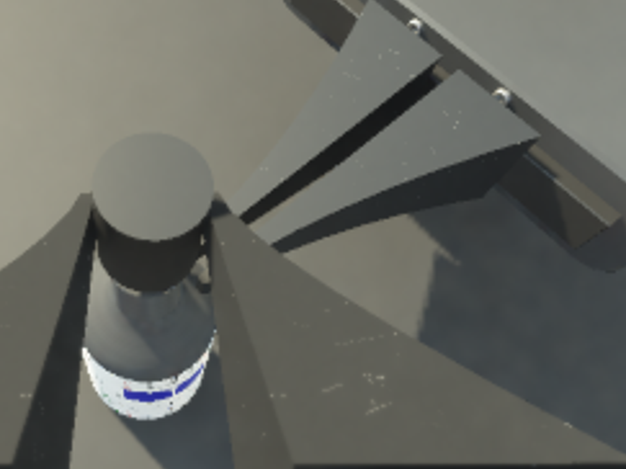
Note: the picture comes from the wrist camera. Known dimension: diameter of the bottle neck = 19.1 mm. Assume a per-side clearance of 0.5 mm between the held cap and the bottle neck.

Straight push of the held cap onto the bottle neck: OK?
Yes. It's lined up and straight, so push it straight on.
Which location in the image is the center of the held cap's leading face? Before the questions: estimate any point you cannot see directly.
[147, 244]
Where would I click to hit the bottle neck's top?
[146, 262]
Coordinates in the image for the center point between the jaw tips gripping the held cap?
[149, 209]
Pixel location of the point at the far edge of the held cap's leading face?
[148, 198]
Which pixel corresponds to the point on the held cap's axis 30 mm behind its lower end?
[152, 185]
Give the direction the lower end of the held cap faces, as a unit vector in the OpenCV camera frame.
[-0.02, 0.45, 0.89]
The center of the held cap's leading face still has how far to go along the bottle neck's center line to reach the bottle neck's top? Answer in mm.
12.0 mm
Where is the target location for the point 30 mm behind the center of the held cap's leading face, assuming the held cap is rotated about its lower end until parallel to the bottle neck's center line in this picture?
[148, 183]
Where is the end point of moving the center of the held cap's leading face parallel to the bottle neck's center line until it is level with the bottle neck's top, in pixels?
[147, 263]
